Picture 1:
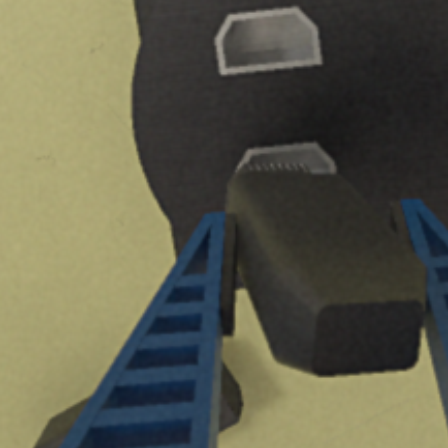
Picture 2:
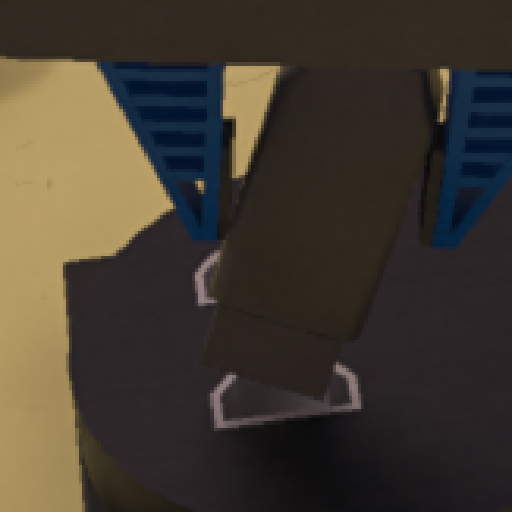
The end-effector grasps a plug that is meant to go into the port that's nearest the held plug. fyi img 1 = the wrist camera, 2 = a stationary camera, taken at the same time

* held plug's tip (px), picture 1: (271, 185)
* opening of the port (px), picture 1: (285, 173)
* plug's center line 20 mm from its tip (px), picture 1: (301, 231)
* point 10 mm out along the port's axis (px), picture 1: (279, 197)
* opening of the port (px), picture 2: (284, 391)
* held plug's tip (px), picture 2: (265, 365)
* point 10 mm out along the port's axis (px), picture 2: (276, 331)
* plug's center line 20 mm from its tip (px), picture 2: (307, 240)
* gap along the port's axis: 4.8 mm
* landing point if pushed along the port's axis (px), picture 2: (268, 393)
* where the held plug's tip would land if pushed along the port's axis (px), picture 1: (275, 174)
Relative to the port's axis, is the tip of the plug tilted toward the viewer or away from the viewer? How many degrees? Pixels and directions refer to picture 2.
toward, 1 degree
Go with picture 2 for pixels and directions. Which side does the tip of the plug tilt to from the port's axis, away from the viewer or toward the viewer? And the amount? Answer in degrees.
toward, 1 degree
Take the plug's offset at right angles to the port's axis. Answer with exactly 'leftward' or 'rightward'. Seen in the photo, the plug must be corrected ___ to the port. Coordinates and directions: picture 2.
rightward
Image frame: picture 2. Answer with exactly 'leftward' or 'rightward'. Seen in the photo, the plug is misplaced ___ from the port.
leftward
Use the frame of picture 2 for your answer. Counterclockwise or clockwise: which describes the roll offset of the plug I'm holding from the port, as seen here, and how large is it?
Clockwise, 14°.
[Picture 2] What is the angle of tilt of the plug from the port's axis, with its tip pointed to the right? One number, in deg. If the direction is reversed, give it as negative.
-21
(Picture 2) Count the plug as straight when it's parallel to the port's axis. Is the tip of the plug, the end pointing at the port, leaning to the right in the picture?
No
